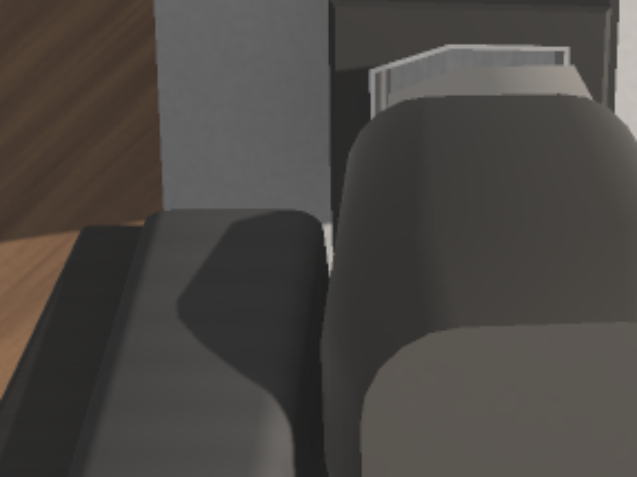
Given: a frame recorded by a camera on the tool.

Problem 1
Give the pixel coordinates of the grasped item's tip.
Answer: (481, 149)
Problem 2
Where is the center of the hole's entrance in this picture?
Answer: (468, 134)
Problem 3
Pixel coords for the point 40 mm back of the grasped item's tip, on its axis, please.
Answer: (538, 444)
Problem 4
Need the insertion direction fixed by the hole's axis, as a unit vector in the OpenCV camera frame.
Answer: [0.00, -0.25, 0.97]
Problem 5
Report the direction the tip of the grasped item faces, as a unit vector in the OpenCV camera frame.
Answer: [-0.07, -0.23, 0.97]
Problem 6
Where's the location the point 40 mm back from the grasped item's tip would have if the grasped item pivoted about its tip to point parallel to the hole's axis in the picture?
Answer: (466, 460)
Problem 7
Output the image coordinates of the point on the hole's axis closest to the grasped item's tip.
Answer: (466, 150)
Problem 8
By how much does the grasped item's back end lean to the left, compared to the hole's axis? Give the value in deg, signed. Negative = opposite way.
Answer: -4
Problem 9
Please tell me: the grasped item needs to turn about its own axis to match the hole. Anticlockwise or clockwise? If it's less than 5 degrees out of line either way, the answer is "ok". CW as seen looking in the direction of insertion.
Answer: ok
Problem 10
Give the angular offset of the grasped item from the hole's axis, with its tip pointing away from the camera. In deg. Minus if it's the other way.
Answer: 1
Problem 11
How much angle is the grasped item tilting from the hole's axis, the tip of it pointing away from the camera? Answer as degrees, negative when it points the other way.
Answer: 1
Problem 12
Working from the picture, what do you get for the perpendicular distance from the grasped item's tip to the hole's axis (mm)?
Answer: 1 mm
